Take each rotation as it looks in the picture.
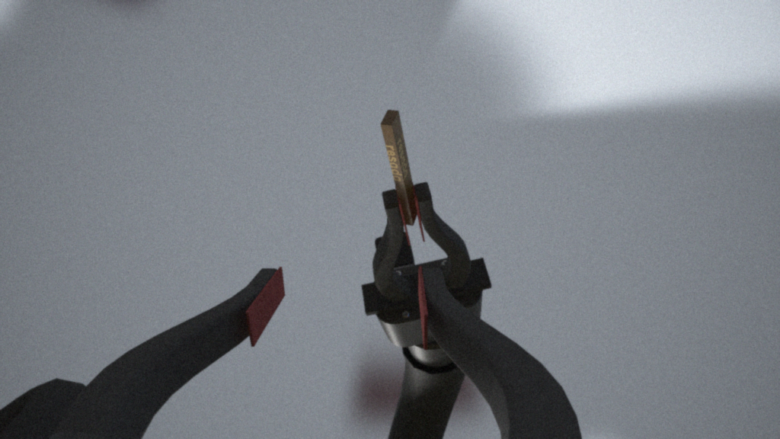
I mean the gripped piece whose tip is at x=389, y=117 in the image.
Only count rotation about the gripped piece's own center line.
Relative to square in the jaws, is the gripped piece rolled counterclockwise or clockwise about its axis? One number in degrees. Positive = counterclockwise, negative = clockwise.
-28
